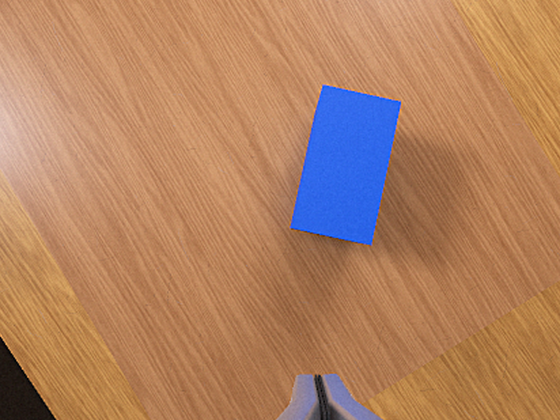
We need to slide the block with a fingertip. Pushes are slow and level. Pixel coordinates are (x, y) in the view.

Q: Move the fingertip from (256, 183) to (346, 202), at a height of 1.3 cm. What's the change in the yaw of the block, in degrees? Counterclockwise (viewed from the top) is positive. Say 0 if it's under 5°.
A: 50

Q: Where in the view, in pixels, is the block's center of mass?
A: (339, 171)
